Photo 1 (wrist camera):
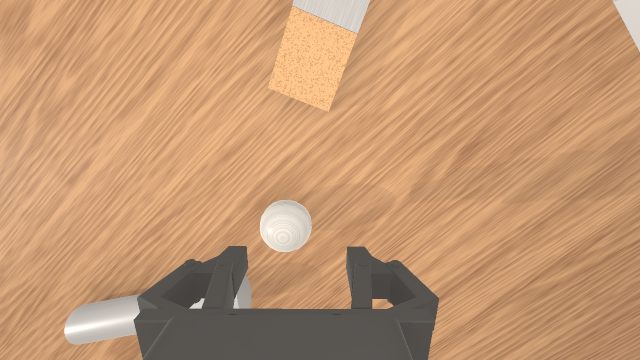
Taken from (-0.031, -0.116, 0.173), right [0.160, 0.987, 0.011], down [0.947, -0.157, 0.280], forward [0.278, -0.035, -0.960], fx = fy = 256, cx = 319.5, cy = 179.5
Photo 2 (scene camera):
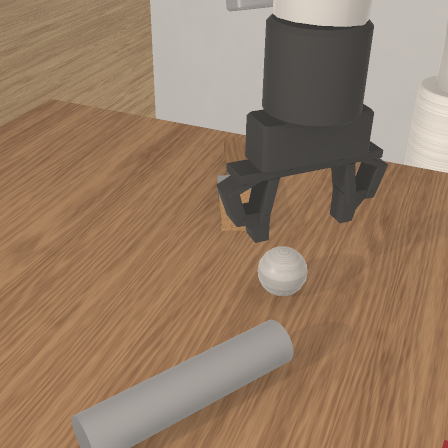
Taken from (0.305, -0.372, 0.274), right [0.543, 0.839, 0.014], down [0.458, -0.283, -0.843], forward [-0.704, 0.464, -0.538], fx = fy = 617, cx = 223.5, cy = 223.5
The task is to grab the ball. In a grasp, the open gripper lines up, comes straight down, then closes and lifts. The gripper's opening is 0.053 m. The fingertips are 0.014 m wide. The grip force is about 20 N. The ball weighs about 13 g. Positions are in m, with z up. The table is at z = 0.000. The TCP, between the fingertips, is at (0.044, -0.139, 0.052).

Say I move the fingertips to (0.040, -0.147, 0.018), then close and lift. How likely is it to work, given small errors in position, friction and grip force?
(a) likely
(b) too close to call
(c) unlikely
a

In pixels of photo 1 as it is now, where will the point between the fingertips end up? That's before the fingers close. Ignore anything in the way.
(287, 223)
